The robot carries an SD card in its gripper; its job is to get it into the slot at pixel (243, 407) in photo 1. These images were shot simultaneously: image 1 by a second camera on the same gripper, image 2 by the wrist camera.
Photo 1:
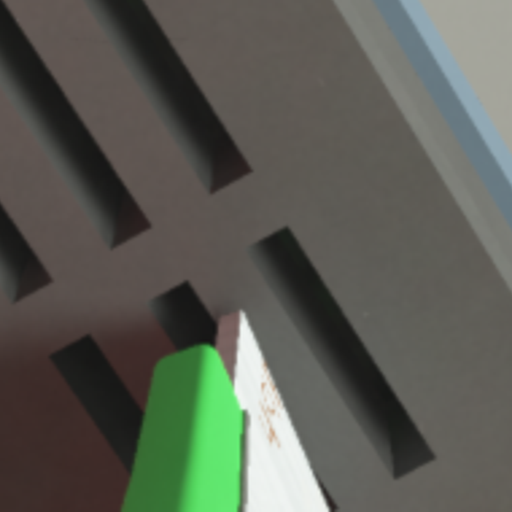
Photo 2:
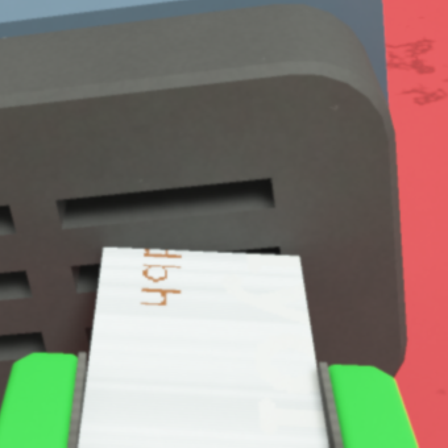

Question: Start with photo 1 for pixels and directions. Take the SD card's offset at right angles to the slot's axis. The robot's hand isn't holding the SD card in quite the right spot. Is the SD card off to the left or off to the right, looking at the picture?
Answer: It's off to the right.

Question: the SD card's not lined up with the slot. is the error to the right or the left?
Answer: to the right

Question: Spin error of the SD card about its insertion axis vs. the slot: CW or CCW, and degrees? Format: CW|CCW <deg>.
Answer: CW 9

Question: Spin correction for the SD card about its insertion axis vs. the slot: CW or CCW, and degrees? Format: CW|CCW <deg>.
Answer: CCW 9

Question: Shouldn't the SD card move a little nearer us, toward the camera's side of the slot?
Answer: Yes

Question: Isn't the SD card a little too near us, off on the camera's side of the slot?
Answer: No

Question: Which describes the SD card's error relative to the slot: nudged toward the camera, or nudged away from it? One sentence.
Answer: It's nudged away from the camera.
